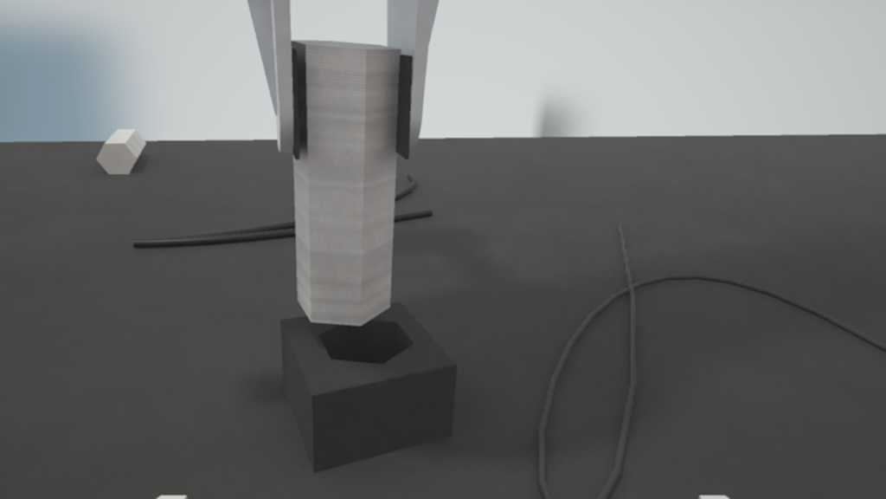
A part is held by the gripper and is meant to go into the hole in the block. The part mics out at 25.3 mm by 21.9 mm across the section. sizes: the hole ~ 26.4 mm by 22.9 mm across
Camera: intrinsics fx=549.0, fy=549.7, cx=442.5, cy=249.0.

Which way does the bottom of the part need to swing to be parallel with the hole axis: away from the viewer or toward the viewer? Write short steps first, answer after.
If it were straight, the part would be seen about 64° from end-on
It's seen about 61° from end-on
Its top leans 64 - 61 = 3° toward the viewer, so its bottom points away from the viewer
Answer: Toward
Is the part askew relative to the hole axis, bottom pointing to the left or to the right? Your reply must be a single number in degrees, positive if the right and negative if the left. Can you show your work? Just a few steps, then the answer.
Bottom at [343, 303]
50 mm back along its center line: [345, 118]
If it were straight, that would be at [343, 116]
The difference has a component of 2.2 px to the right
At about 4.23 px/mm, that's 2.2 / 4.23 = 0.5 mm
Its top leans asin(0.5 / 50) = 1° that way, so its bottom points to the left
Answer: -1
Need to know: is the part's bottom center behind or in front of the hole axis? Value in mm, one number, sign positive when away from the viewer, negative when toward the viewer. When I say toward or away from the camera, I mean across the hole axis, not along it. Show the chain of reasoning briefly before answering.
Bottom at [343, 303], hole at [366, 339]
Gap along the axis ≈ 8.4 mm
Pushed straight in, it lands at [344, 330]
Its miss has a component of 9.3 px away from the viewer
Scale that way ≈ 1.78 px/mm
Offset = 9.3 / 1.78 = 5.2 mm
Answer: 5.2
